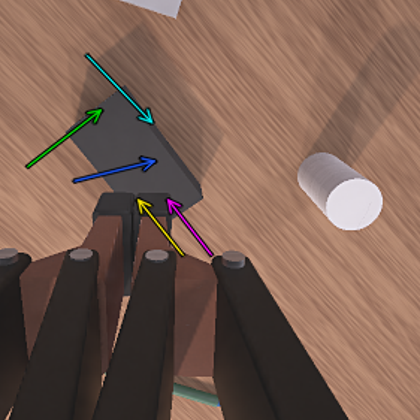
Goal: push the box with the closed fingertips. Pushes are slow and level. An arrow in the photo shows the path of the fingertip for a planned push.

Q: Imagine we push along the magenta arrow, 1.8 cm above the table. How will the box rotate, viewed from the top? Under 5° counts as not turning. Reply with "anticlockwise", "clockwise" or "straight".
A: straight
